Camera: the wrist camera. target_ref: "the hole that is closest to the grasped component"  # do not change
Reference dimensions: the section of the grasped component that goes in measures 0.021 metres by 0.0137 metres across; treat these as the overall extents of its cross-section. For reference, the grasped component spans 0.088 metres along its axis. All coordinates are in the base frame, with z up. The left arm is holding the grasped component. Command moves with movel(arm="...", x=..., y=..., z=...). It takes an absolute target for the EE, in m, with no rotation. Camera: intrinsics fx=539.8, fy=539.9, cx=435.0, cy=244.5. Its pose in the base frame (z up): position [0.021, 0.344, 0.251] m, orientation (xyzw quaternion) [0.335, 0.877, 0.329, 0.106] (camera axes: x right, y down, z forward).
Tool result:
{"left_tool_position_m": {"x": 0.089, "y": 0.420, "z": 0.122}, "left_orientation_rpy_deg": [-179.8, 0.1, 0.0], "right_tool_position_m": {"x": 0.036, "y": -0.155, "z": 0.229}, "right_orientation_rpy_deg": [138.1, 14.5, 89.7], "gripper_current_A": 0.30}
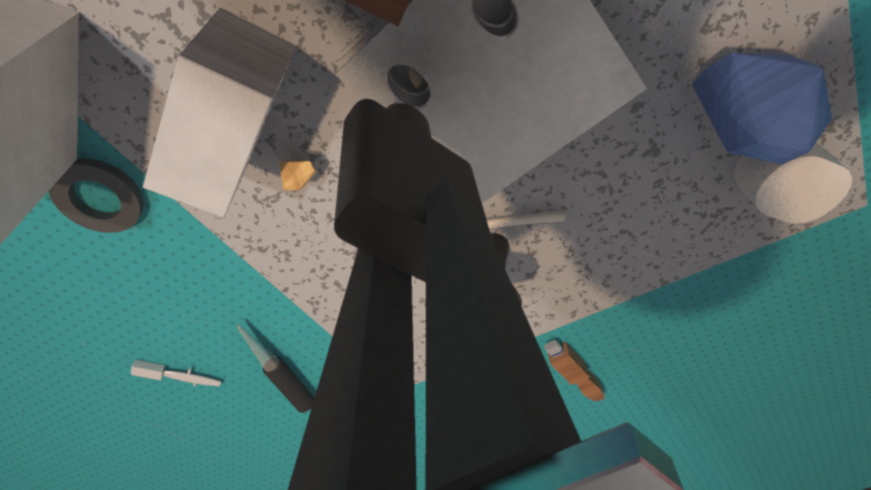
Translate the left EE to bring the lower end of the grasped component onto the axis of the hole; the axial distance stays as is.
movel(arm="left", x=0.084, y=0.416, z=0.122)

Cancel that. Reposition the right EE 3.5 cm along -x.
movel(arm="right", x=0.001, y=-0.155, z=0.229)

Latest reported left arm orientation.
[-179.8, 0.1, 0.0]
